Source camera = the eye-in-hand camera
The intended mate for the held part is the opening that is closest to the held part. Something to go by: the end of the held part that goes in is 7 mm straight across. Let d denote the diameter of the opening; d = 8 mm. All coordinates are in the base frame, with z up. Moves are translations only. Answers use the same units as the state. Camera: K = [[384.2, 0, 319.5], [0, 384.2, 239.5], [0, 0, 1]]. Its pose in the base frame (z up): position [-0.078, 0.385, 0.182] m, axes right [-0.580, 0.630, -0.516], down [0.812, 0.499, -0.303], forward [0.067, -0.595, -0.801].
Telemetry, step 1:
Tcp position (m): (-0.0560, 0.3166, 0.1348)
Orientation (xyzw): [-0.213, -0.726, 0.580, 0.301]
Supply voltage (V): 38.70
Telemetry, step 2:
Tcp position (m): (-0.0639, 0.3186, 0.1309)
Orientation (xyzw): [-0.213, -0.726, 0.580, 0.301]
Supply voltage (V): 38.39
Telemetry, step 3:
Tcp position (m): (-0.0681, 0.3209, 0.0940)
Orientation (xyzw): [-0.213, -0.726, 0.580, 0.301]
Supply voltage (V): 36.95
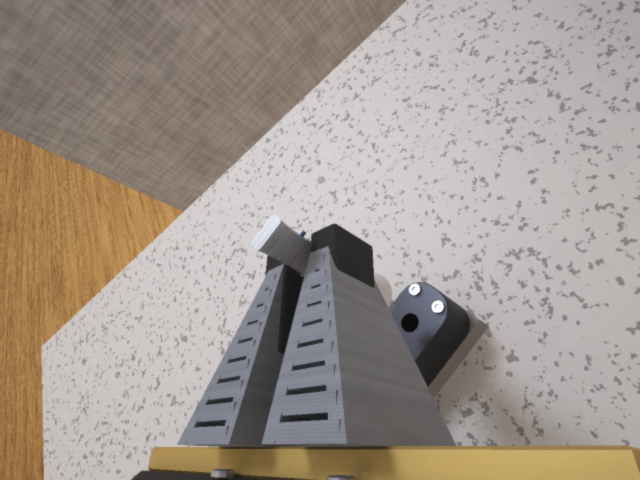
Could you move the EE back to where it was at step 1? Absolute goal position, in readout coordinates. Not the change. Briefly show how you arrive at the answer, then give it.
Now at (-0.0681, 0.3209, 0.0940)
Move by (0.0121, -0.0043, 0.0408)
x: -0.0681 + 0.0121 = -0.0560
y: 0.3209 - 0.0043 = 0.3166
z: 0.0940 + 0.0408 = 0.1348
So: (-0.0560, 0.3166, 0.1348)
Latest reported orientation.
[-0.213, -0.726, 0.580, 0.301]
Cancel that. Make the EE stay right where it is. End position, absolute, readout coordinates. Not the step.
(-0.0681, 0.3209, 0.0940)
